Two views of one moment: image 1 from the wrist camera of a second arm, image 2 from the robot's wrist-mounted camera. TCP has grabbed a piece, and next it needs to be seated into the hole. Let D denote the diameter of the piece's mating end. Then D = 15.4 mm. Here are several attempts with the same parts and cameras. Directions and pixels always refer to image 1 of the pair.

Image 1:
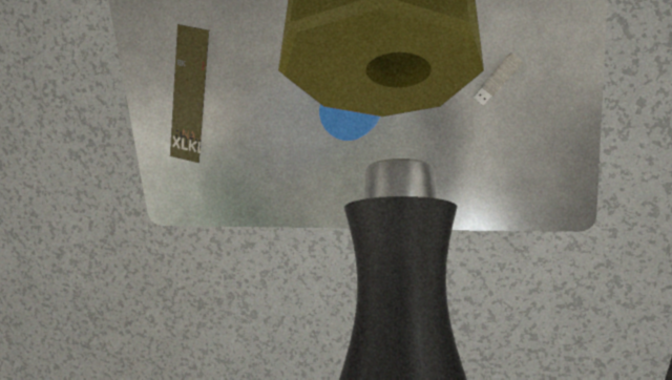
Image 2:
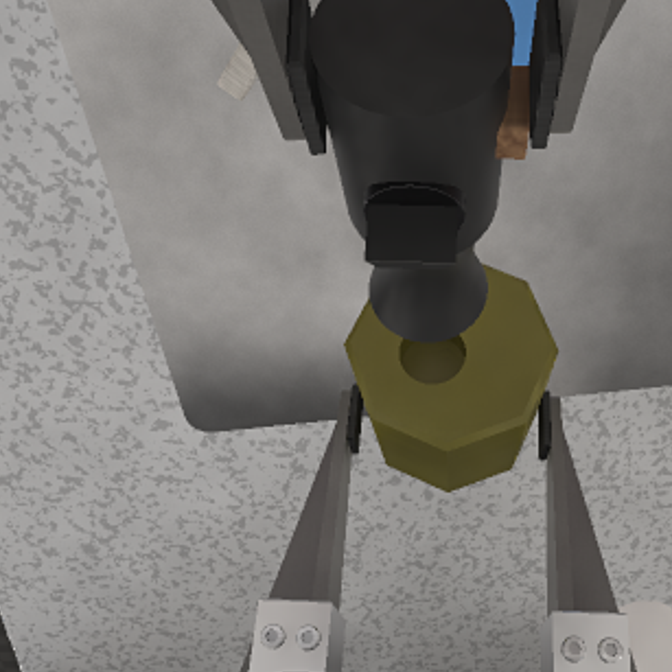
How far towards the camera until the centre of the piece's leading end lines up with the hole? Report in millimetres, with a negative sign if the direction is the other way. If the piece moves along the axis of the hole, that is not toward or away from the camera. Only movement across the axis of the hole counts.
0
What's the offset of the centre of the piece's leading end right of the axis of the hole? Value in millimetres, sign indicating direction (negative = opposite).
0
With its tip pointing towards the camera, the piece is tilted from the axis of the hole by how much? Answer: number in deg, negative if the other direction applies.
0
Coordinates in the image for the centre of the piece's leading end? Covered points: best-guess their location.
[399, 168]
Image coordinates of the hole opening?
[398, 71]
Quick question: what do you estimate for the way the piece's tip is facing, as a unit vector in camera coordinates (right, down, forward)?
[0.00, -0.92, 0.40]
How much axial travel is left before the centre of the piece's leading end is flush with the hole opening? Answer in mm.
25 mm

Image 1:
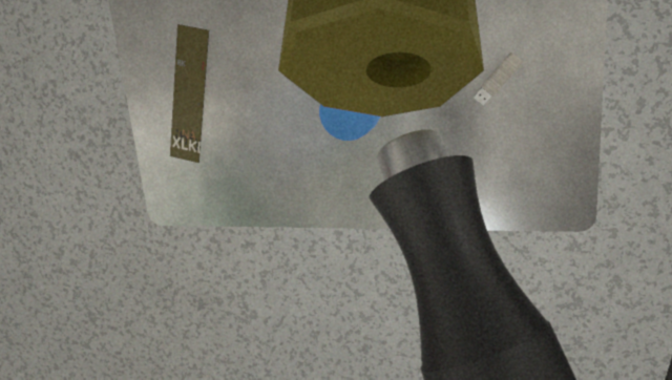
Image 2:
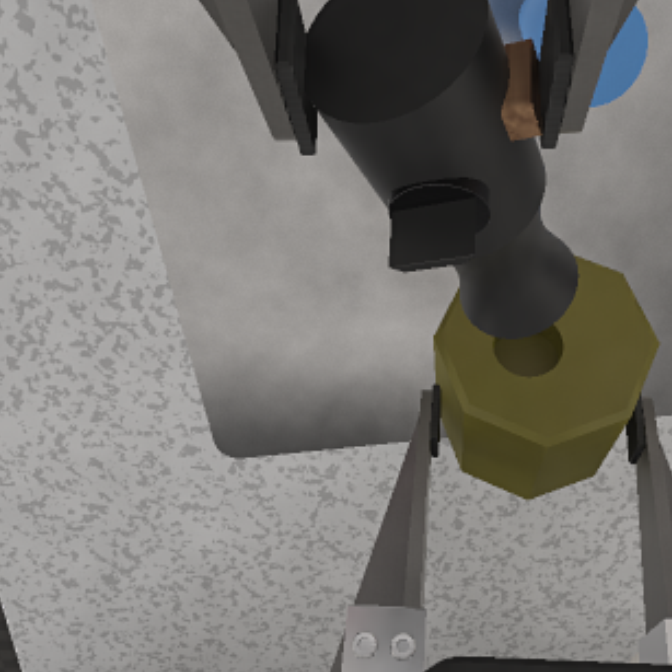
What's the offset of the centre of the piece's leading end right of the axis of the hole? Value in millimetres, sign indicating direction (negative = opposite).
2
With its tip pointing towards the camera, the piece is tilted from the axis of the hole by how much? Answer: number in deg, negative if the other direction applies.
-2
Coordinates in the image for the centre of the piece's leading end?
[408, 146]
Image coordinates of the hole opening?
[398, 71]
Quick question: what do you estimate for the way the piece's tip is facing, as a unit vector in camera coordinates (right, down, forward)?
[-0.31, -0.85, 0.43]
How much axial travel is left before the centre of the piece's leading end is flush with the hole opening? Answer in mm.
20 mm
